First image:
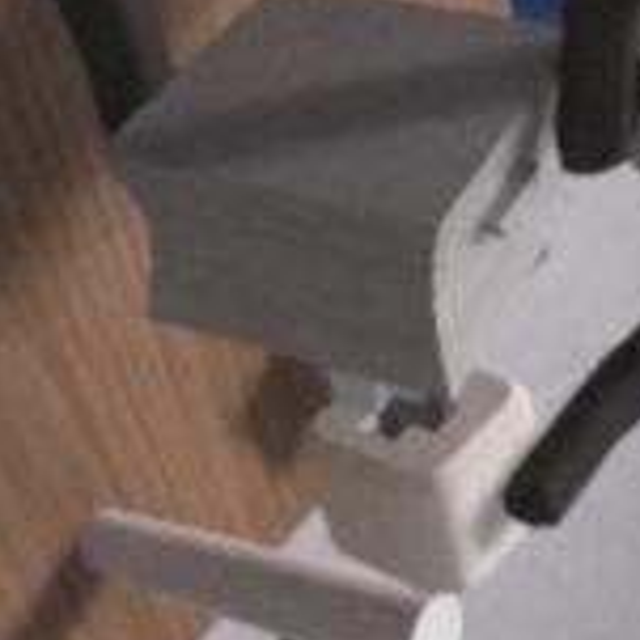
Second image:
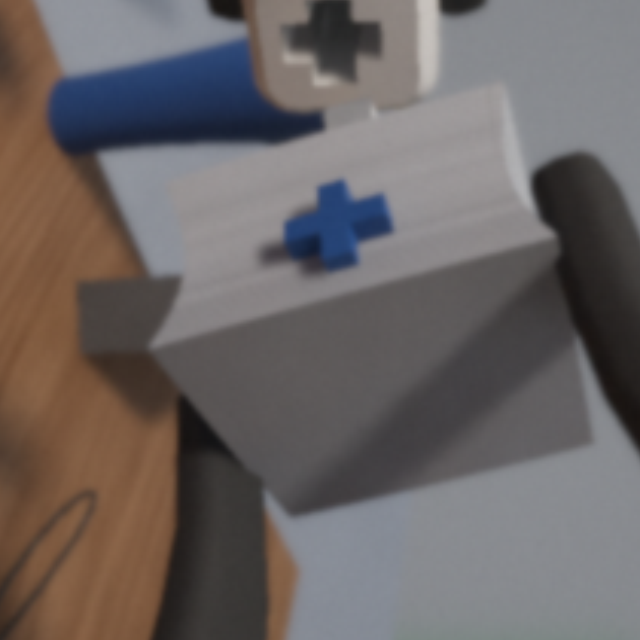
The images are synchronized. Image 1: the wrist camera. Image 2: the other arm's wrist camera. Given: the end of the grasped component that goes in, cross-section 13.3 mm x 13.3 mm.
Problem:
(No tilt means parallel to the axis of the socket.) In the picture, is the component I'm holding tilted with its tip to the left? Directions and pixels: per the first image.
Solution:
Yes
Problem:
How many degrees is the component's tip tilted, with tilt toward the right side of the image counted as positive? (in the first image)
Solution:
-4°
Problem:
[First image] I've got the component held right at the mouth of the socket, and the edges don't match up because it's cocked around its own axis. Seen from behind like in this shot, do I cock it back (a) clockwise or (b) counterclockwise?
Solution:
a
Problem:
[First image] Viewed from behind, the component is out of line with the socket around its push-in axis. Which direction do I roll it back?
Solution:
Clockwise
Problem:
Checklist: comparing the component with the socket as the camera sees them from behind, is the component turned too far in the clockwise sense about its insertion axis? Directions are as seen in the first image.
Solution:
No
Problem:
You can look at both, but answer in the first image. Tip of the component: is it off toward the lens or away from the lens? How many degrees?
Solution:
Away from the lens, 9°
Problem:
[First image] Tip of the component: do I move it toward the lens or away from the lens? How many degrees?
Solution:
Toward the lens, 9°
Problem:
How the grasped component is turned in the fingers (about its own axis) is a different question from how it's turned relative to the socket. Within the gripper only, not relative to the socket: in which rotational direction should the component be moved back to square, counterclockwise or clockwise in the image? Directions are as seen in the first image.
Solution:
Counterclockwise
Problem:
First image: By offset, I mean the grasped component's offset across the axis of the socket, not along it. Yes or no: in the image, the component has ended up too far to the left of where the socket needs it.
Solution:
Yes
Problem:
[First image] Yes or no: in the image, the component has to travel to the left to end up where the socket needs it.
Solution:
No
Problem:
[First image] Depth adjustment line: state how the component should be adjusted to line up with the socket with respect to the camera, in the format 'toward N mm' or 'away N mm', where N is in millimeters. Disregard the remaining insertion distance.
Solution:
away 8.6 mm
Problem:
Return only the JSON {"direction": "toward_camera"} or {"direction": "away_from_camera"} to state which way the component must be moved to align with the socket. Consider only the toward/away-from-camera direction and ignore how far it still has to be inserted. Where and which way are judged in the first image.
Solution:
{"direction": "away_from_camera"}
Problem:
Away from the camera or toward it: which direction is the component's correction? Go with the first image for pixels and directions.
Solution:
Away from the camera.
